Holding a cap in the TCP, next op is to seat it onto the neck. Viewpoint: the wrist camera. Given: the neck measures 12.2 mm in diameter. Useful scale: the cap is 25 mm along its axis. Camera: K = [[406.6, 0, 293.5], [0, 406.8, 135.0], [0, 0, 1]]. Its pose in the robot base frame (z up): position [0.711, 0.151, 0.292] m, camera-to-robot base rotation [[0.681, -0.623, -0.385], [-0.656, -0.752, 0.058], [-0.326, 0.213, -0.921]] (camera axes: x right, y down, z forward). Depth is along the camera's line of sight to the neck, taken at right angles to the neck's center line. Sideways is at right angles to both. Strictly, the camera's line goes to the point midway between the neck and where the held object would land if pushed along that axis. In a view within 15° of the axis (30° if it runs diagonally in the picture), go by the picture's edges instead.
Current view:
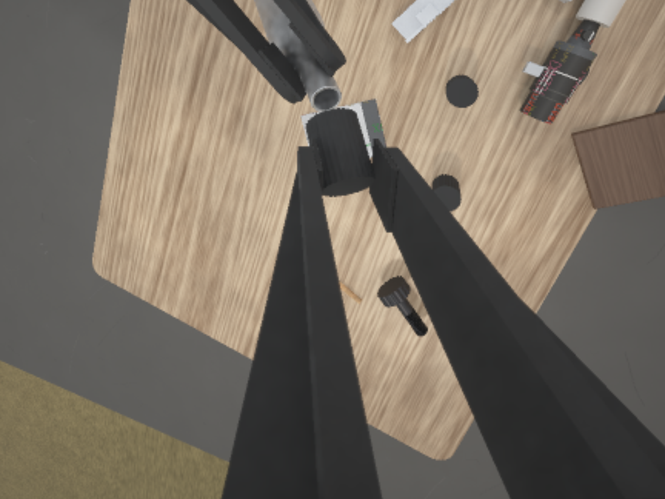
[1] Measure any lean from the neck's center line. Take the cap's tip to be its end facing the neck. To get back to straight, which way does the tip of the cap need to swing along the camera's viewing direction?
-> Away from the camera
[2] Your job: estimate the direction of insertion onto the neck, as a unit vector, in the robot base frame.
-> [0.00, 0.70, -0.72]
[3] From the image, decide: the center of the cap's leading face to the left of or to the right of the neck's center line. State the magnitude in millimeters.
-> left, 1.7 mm
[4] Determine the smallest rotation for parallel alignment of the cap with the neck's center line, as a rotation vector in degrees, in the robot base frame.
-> [-14, 11, 11]
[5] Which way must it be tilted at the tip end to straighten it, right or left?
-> left
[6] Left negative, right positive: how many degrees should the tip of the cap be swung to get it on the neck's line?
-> -8.3°
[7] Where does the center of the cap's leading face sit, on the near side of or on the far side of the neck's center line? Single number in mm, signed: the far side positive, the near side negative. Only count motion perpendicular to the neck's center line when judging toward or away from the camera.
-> -1.5
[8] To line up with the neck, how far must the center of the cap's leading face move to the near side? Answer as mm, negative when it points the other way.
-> -1.5
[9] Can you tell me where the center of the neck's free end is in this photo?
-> (326, 99)
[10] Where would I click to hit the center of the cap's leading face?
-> (331, 121)
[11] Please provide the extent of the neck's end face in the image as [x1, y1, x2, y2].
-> [311, 86, 342, 112]
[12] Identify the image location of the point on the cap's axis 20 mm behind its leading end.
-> (345, 174)
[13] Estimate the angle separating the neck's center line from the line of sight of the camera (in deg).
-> 42.5°
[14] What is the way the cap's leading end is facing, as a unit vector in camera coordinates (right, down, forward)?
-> [-0.19, -0.89, 0.42]
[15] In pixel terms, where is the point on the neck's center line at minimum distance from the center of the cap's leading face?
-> (336, 122)
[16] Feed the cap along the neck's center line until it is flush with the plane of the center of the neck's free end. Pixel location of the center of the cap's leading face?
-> (321, 98)
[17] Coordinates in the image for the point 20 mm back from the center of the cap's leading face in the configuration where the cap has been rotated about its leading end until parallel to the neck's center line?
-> (349, 162)
